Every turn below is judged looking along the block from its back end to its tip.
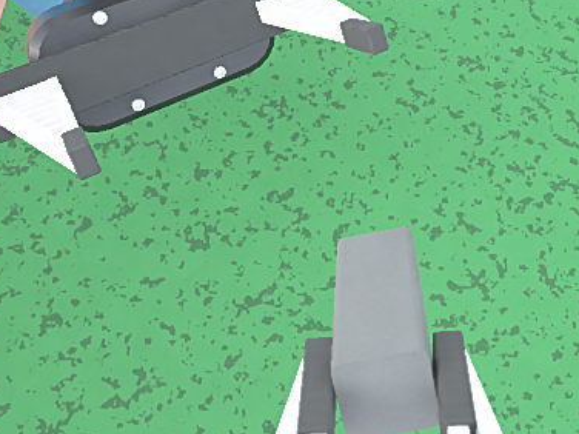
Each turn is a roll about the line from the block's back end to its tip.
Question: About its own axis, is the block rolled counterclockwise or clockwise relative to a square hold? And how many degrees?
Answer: counterclockwise, 8°
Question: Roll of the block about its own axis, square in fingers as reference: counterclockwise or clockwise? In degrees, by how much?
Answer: counterclockwise, 8°
